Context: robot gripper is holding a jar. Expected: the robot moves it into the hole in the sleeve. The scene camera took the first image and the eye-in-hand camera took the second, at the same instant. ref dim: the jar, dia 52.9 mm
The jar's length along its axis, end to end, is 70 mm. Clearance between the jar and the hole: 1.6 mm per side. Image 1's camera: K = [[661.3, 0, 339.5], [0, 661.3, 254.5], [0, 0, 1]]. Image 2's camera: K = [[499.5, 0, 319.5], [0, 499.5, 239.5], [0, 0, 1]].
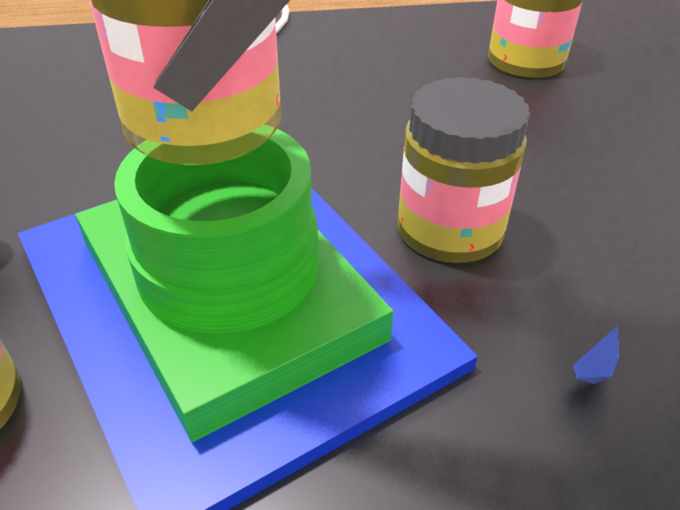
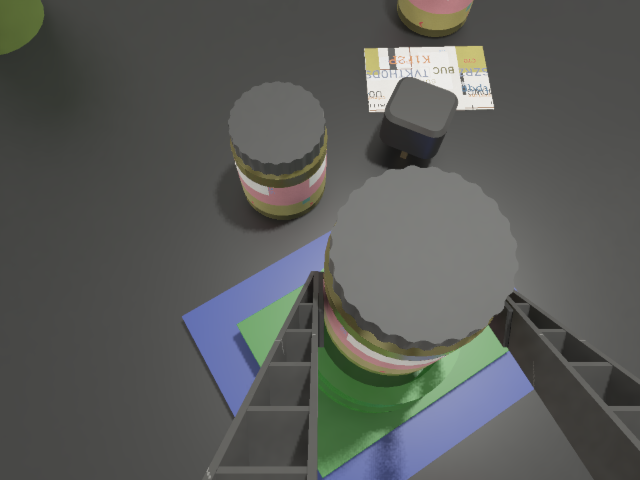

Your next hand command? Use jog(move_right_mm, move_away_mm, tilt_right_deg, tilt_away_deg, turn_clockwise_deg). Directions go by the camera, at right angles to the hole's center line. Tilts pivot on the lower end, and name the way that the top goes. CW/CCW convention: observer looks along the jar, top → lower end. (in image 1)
jog(1.0, -0.2, 0, 0, 0)
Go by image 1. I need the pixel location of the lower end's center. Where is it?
(203, 122)
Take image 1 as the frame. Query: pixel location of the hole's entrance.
(214, 171)
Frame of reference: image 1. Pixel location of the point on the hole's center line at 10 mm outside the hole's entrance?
(210, 147)
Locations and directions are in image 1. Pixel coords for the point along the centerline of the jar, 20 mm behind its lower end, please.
(195, 68)
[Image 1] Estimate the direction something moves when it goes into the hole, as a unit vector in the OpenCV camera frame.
[-0.01, 0.73, 0.69]
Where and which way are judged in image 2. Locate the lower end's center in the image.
(389, 307)
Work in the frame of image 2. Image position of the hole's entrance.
(382, 320)
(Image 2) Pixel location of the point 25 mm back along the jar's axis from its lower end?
(398, 291)
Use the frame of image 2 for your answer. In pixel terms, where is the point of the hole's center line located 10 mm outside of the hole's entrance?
(385, 315)
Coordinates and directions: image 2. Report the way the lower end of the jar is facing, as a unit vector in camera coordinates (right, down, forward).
[0.00, 0.35, 0.94]
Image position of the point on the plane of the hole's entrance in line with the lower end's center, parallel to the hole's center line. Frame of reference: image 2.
(382, 317)
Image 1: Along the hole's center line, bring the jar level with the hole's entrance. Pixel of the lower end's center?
(211, 171)
